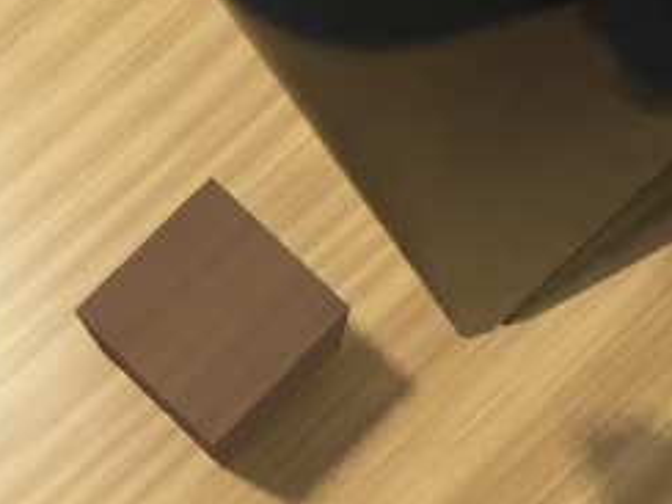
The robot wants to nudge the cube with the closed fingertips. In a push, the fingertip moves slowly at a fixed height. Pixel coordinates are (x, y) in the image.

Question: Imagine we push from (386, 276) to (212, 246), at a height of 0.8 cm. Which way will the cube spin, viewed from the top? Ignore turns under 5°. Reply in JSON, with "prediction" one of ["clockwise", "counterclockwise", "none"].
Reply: {"prediction": "counterclockwise"}
